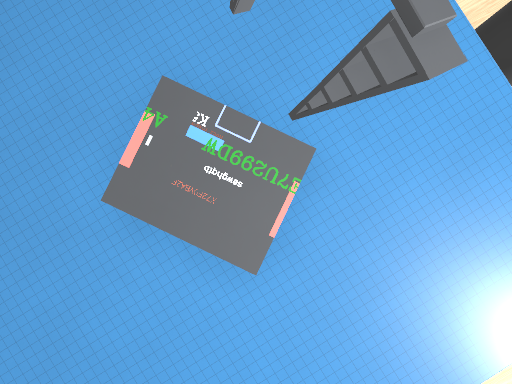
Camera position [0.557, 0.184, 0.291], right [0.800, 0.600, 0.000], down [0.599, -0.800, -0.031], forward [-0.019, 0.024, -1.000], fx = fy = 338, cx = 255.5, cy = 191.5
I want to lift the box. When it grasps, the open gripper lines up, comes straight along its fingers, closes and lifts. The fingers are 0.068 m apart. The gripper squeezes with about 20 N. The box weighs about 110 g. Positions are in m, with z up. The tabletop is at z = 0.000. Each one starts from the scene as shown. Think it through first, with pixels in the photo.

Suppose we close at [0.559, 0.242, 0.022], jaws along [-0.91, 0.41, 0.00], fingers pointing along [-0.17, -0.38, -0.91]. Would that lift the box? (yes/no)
Open fingertips: [280, 109] and [321, 183]
Their height above the table: 0.022 m
Way in: clear.
The fingers overlap it by 0.011 m from their tips.
They meet a corner or a slope.
That's too steep for friction to hold.
Answer: no

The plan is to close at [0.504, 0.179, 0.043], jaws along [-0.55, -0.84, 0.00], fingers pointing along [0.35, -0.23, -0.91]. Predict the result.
Open fingertips: [149, 180] and [236, 148]
Their height above the table: 0.043 m
Way in: clear.
Between the pads: nothing. They close 0.011 m short of it.
Answer: The fingers miss it, and close on air.
